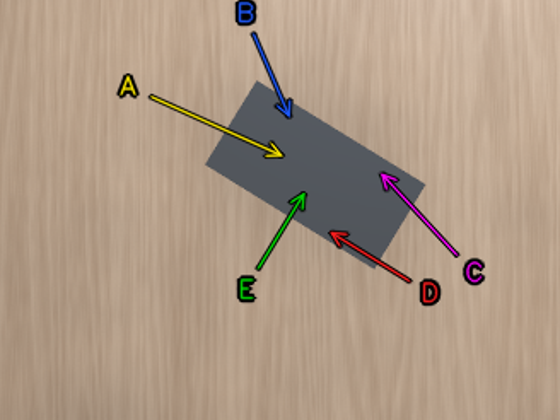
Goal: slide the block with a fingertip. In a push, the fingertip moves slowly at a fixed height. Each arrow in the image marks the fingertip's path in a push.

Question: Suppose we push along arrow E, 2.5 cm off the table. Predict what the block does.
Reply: It slides along with almost no turn.
